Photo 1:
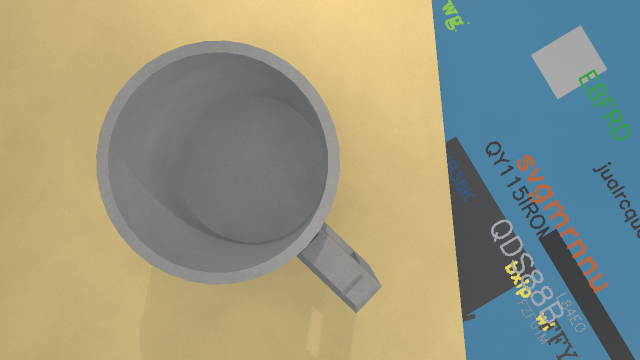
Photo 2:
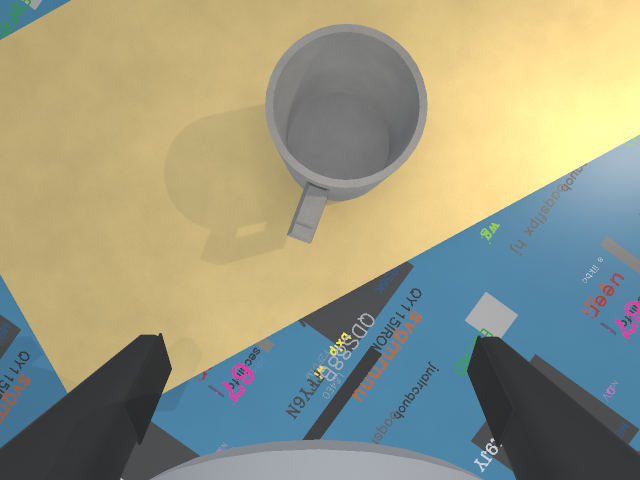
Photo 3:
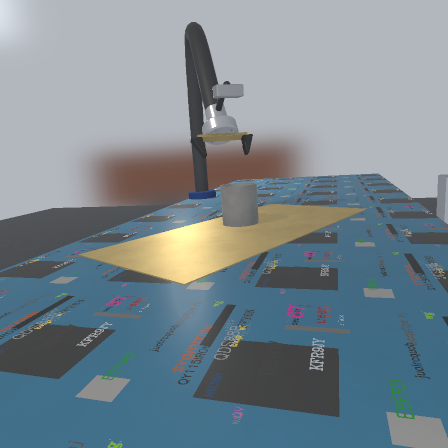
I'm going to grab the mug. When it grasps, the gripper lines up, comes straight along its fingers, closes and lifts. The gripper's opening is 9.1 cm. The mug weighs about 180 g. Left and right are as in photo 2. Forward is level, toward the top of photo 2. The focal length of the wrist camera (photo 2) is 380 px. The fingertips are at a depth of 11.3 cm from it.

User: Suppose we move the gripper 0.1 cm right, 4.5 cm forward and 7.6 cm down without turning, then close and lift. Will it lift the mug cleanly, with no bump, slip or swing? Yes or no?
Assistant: Yes

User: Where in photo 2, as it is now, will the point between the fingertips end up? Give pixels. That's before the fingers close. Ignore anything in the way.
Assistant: (321, 213)
